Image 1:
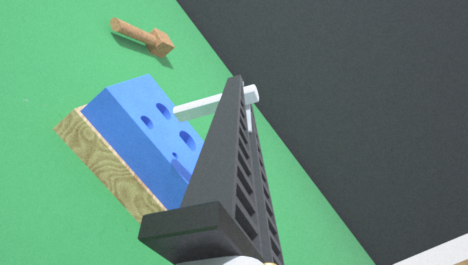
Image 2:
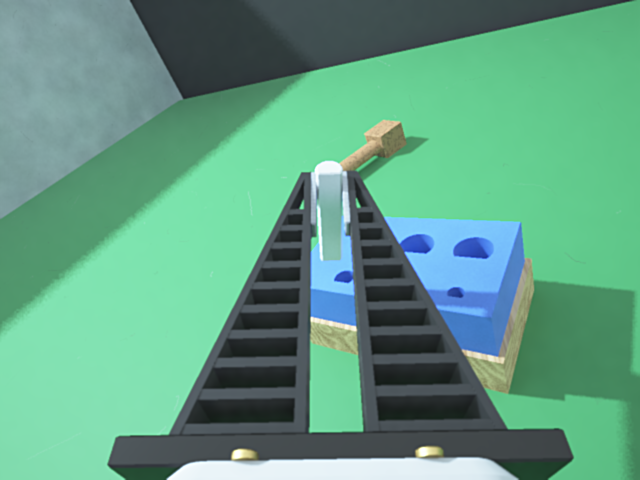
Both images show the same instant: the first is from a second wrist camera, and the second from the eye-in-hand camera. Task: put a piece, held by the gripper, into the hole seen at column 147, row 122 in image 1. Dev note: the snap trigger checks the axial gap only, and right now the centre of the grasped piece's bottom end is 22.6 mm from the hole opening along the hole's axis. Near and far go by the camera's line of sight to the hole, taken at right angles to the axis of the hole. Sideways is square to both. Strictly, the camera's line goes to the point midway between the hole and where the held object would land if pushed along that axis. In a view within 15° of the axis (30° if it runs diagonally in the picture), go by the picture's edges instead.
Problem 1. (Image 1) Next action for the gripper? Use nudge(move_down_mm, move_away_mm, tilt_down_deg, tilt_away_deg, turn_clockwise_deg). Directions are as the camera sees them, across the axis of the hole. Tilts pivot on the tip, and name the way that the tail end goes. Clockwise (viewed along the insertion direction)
nudge(-7.0, 9.9, -20, 1, 29)
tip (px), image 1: (176, 115)
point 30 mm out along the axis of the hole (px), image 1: (183, 93)
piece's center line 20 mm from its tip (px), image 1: (210, 105)
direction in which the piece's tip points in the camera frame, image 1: [-0.94, 0.23, 0.24]
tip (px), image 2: (331, 257)
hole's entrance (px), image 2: (344, 277)
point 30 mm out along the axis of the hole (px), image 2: (322, 227)
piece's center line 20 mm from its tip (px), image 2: (330, 222)
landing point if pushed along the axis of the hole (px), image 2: (347, 295)
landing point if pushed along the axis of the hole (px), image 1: (148, 137)
